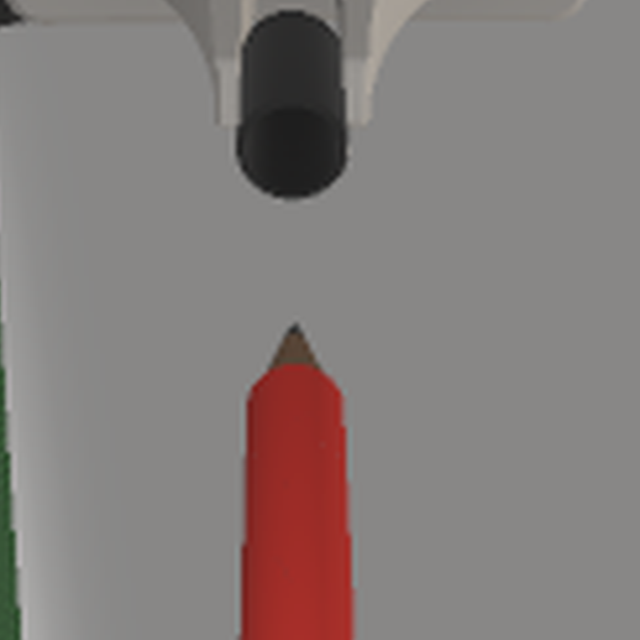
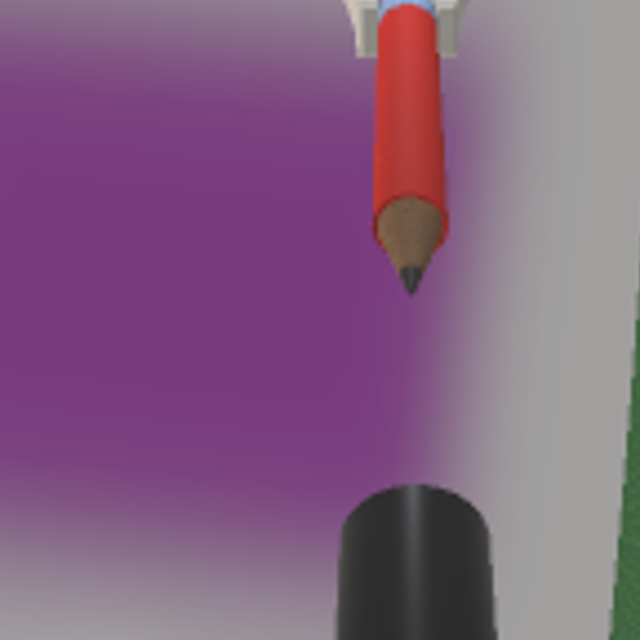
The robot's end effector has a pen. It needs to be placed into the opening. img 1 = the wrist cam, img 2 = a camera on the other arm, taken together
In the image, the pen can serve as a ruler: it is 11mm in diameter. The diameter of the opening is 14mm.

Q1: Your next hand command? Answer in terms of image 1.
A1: It's lined up and straight, so slide it straight in.
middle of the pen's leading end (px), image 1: (294, 327)
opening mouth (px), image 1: (292, 150)
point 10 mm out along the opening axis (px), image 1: (293, 179)
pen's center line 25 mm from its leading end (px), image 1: (295, 437)
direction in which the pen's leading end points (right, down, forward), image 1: [0.00, -0.57, 0.82]
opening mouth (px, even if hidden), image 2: (414, 542)
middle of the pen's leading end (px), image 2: (411, 291)
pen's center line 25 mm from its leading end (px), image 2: (410, 205)
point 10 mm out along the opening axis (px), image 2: (414, 486)
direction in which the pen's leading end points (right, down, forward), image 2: [0.01, 0.58, -0.82]
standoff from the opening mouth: 53 mm
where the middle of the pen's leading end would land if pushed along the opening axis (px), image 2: (414, 542)
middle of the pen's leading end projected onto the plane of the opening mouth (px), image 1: (292, 150)
